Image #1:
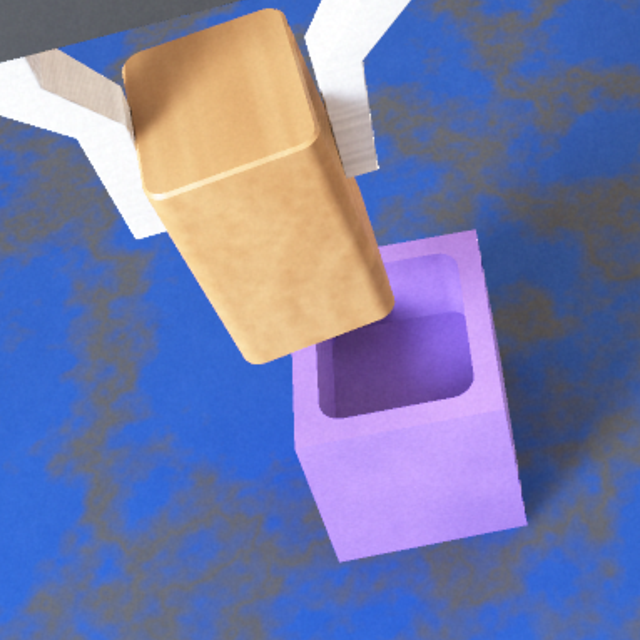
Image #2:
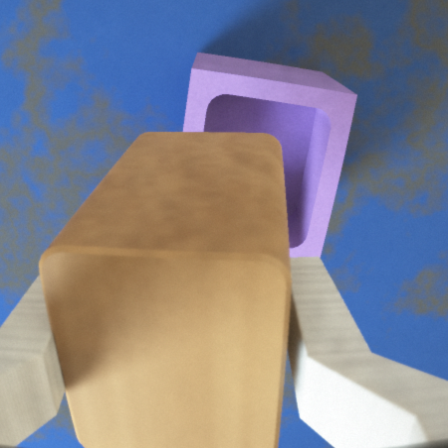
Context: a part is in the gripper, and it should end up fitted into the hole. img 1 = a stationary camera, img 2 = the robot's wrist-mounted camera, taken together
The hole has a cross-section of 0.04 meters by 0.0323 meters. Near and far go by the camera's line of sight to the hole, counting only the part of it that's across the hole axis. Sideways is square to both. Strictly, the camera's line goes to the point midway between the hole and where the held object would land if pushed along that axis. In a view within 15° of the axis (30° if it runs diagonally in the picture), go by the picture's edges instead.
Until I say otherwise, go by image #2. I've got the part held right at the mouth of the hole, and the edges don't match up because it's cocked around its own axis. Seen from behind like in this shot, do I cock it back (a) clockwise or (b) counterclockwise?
a
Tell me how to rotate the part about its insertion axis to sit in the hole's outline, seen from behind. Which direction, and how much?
Clockwise, 9 degrees
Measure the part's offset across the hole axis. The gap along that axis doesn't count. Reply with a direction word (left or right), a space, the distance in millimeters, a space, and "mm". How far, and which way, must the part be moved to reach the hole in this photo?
right 13.0 mm
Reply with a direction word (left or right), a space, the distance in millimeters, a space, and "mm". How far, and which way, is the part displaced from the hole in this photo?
left 13.0 mm
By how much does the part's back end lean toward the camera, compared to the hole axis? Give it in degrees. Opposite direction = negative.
-1
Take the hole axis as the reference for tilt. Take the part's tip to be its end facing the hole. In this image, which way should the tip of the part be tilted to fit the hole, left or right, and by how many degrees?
Left, 6 degrees
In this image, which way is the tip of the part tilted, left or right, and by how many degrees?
Right, 6 degrees
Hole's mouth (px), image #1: (391, 332)
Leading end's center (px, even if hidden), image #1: (304, 270)
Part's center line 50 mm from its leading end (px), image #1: (217, 98)
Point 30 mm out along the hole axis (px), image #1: (365, 239)
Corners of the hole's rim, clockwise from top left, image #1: (312, 275), (455, 250), (476, 393), (319, 422)
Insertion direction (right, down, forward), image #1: [0.06, 0.71, 0.70]
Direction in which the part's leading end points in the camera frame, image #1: [0.14, 0.66, 0.74]
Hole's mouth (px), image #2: (259, 175)
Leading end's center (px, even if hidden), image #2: (208, 217)
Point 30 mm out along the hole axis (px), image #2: (271, 220)
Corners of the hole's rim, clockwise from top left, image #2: (209, 91), (334, 110), (303, 250), (188, 235)
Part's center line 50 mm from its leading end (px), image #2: (167, 375)
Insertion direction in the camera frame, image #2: [0.00, -0.32, 0.95]
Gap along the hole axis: 0.0269 m
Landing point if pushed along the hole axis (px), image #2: (209, 176)
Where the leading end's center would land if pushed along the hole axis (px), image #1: (331, 351)
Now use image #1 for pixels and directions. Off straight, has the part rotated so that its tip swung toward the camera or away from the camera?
Away from the camera
